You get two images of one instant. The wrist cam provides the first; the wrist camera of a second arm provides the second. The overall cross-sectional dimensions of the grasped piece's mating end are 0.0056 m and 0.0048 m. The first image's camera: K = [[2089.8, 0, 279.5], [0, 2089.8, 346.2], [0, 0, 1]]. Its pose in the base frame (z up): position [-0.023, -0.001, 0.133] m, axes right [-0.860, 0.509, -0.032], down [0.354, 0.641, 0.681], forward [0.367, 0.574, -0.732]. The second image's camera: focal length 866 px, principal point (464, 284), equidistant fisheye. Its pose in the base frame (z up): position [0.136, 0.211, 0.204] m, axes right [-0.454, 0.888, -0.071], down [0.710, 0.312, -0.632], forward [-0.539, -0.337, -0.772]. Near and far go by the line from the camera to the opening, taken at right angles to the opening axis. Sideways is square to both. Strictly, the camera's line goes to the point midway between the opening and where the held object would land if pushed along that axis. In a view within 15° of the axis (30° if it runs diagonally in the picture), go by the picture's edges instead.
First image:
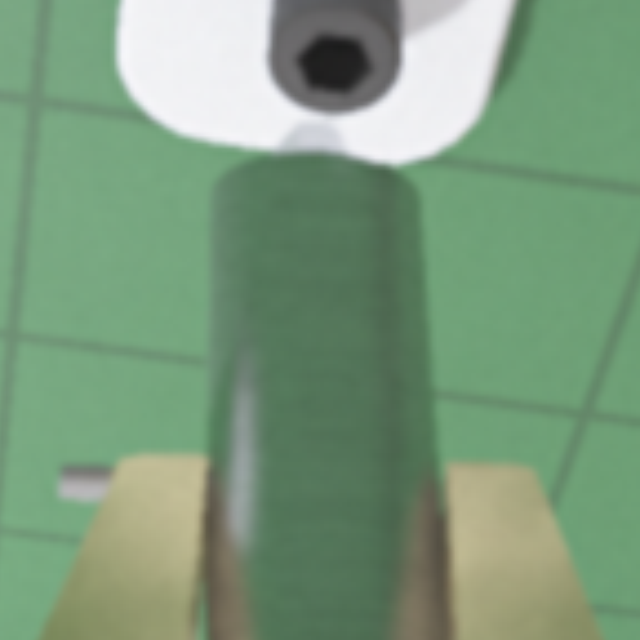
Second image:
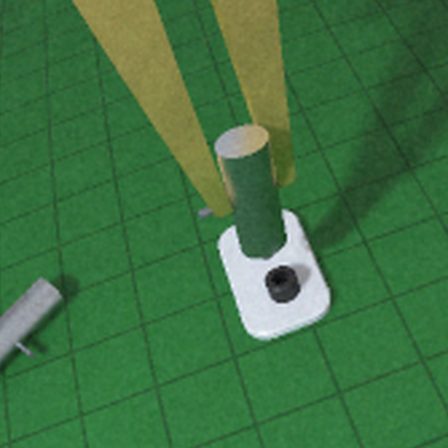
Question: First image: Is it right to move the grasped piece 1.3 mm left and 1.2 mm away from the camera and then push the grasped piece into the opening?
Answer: Not yet. That move goes the wrong way. Tilt the grasped piece's back end 3 degrees left and 10 degrees towards the camera, pivoting on its tip. Turn it 2 degrees clockwise, as seen from its back end. Move the grasped piece 1.3 mm right and 1.2 mm away from the camera. Then push it straight in.
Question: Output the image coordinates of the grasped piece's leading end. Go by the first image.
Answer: (313, 139)
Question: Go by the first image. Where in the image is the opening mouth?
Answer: (334, 64)
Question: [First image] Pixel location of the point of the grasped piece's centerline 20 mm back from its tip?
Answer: (320, 380)
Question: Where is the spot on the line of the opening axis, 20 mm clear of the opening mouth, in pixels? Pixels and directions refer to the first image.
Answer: (330, 245)
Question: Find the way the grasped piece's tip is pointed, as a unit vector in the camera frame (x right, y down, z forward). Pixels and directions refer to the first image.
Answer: [-0.01, -0.80, 0.60]
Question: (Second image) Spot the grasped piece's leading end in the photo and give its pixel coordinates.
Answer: (266, 253)
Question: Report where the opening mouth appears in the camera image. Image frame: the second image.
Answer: (279, 277)
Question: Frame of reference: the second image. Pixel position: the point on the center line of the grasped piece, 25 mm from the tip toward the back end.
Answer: (254, 202)
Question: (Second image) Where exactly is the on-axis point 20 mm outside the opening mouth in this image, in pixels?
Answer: (264, 232)
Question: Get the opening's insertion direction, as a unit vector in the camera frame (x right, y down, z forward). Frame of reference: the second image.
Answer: [0.07, 0.63, 0.77]
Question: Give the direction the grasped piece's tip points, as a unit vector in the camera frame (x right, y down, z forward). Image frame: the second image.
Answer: [-0.06, 0.53, 0.85]
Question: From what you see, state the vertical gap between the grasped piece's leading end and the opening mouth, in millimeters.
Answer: 10.5
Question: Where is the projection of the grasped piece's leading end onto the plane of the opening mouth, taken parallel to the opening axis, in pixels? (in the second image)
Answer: (274, 276)
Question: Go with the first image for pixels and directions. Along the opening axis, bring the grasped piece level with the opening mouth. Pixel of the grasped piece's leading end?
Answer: (316, 49)
